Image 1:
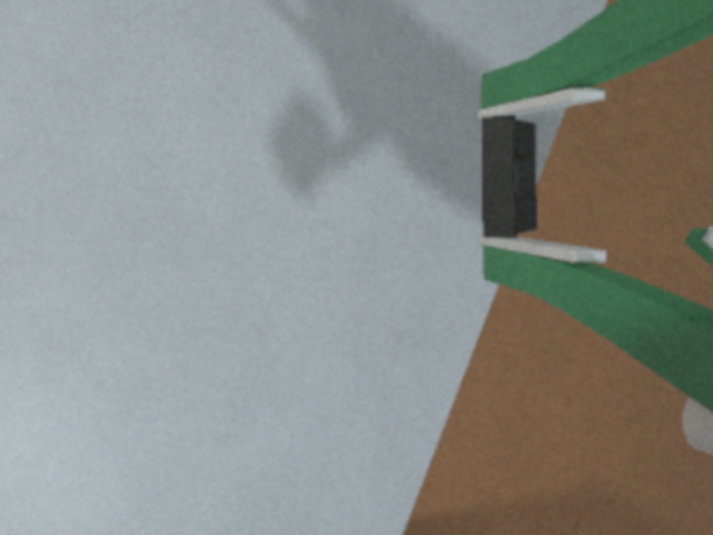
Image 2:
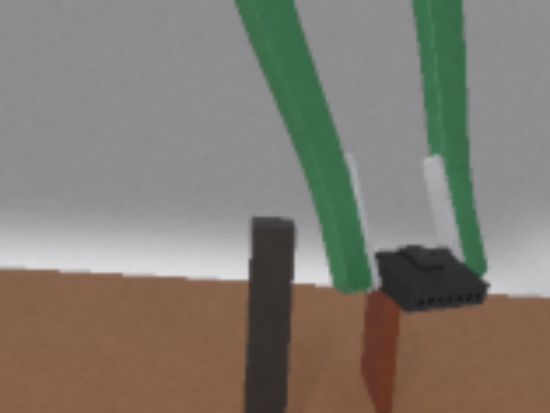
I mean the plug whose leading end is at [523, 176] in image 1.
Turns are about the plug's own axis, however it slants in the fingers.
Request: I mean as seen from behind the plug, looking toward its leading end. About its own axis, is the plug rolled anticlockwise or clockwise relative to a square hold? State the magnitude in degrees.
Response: 0 degrees
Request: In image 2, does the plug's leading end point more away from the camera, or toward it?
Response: Toward
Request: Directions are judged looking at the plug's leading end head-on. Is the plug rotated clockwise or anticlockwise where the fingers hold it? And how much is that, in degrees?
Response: 0 degrees
